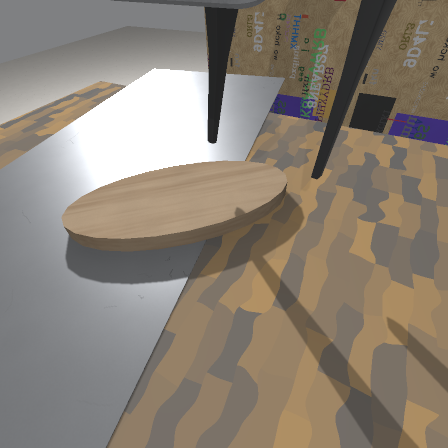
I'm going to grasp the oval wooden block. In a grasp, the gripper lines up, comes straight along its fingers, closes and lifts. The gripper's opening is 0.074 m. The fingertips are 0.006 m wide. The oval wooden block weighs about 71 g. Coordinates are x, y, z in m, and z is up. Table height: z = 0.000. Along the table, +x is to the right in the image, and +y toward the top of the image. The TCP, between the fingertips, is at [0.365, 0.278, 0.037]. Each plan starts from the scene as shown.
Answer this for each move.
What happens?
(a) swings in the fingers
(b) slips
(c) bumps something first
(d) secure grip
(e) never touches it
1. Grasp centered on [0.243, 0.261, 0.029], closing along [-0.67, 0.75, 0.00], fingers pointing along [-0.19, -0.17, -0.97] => e
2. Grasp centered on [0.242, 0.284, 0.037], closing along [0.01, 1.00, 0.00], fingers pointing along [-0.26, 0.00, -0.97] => e
